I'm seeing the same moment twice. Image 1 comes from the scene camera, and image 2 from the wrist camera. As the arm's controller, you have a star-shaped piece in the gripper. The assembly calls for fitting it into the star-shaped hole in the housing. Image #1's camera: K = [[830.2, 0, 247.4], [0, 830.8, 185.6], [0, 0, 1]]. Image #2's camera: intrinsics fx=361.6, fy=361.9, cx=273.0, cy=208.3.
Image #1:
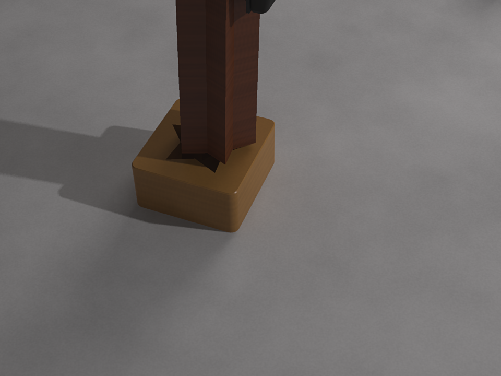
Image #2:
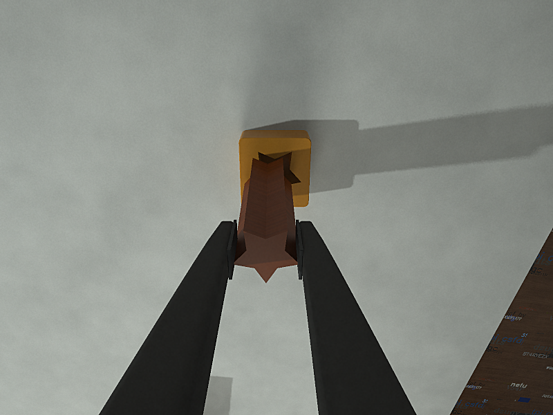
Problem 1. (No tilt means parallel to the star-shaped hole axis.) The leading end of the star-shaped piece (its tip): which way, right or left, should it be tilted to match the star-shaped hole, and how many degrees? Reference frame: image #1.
Right, 2°
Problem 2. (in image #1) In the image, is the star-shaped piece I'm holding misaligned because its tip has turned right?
No
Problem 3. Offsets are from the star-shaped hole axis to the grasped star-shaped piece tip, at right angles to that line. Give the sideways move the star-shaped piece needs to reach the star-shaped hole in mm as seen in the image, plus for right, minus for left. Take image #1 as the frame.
-4.3 mm
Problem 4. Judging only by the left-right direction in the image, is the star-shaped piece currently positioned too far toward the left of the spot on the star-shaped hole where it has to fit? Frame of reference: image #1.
No
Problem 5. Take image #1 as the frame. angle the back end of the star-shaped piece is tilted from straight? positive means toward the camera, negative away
-5°
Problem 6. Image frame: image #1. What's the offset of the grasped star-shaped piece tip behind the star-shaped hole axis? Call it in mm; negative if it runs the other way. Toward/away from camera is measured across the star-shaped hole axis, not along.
-0.8
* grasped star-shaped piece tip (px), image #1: (216, 140)
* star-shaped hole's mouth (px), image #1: (204, 142)
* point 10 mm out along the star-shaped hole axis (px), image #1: (203, 122)
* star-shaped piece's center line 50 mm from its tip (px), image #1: (215, 23)
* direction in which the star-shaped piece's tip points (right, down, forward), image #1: [-0.02, 0.76, 0.65]
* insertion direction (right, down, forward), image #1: [0.01, 0.70, 0.71]
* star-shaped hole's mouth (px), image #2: (274, 173)
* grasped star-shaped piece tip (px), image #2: (267, 176)
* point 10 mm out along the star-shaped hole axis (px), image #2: (274, 179)
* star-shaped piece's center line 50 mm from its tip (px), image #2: (266, 219)
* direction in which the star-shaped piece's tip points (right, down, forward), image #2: [0.00, -0.49, 0.87]
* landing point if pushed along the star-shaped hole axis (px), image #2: (267, 175)
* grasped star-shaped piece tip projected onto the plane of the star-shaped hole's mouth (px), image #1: (216, 143)
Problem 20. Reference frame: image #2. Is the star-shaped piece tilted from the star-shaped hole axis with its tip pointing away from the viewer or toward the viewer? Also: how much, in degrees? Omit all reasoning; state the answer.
toward, 5°
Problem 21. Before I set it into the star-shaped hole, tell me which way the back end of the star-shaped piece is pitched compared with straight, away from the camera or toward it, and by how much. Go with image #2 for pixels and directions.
Away from the camera by 5°
